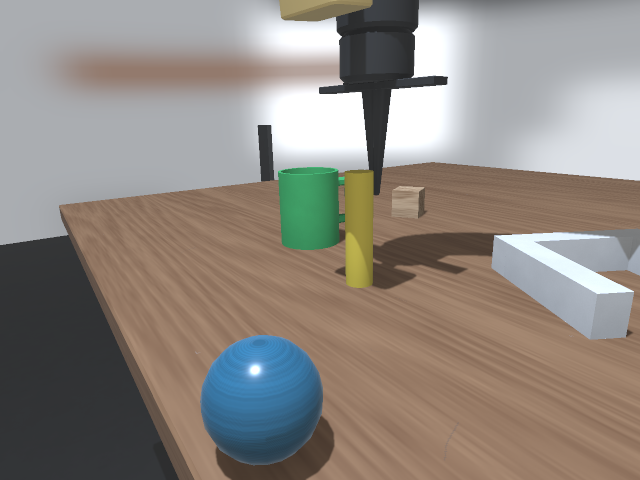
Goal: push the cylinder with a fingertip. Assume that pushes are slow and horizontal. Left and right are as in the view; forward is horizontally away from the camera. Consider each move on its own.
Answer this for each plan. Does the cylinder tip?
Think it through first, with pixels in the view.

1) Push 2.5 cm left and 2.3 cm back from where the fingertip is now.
Center of mass: (359, 229)
Path: (375, 194) to (349, 200)
The push is 7.4 cm up, and the edge of the base is 1.2 cm past the center of mass.
Tipping takes table friction over about 0.2, and most tables have more.
Answer: Yes

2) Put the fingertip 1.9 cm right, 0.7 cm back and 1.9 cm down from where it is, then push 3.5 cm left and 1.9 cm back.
Center of mass: (359, 229)
Path: (397, 216) to (360, 222)
The push is 5.5 cm up, and the edge of the base is 1.2 cm past the center of mass.
Tipping takes table friction over about 0.2, and most tables have more.
Answer: Yes
